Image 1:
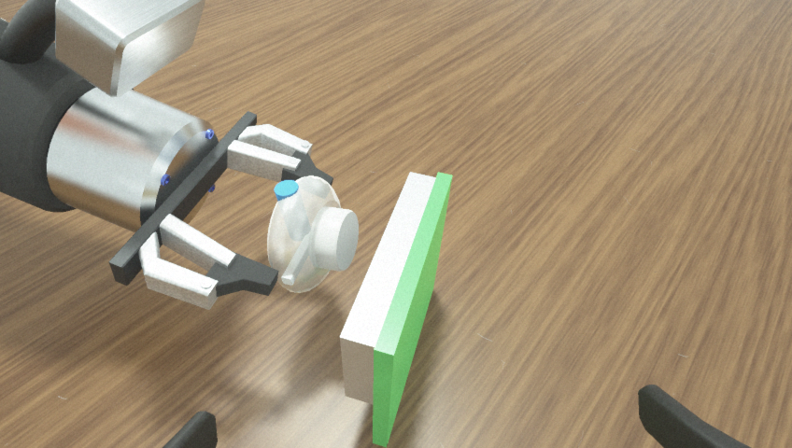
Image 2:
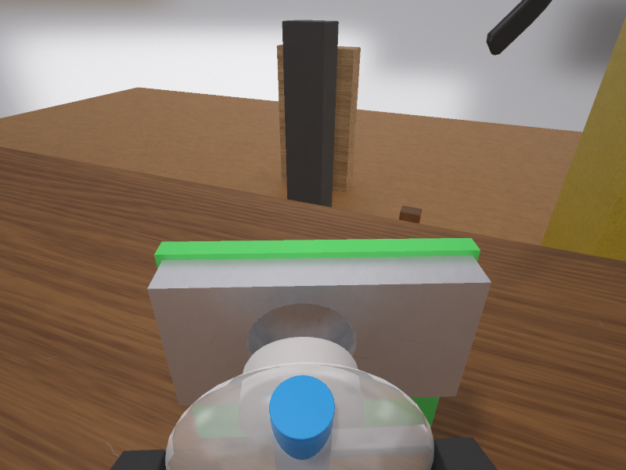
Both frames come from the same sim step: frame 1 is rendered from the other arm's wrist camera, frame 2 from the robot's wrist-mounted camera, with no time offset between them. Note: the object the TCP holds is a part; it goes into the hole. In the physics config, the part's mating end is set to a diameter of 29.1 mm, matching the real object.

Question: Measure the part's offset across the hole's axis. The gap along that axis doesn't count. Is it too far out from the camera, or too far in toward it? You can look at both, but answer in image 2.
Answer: Too far in toward the camera, 10.1 mm.
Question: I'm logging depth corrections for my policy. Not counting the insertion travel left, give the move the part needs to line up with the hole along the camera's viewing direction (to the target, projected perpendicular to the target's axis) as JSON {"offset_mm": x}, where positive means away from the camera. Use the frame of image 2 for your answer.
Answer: {"offset_mm": 10.1}
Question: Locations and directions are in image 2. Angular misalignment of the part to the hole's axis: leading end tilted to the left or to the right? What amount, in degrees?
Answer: Left, 0.4 degrees
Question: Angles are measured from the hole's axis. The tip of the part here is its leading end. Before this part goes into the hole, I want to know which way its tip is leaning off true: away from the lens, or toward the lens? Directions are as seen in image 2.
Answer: Toward the lens
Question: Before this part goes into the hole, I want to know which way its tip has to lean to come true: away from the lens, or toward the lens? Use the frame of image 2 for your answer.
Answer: Away from the lens
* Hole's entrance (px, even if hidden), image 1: (383, 264)
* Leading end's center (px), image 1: (348, 241)
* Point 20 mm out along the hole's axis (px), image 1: (343, 254)
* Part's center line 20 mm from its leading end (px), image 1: (308, 234)
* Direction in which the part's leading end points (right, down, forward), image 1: [0.96, 0.14, -0.25]
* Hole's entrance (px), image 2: (301, 345)
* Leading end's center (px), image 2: (300, 370)
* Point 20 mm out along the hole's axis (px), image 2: (302, 402)
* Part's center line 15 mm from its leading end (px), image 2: (301, 429)
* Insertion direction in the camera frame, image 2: [-0.05, -0.51, 0.86]
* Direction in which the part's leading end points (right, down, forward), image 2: [-0.05, -0.61, 0.79]
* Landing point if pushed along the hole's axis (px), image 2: (300, 321)
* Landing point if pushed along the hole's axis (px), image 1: (384, 250)
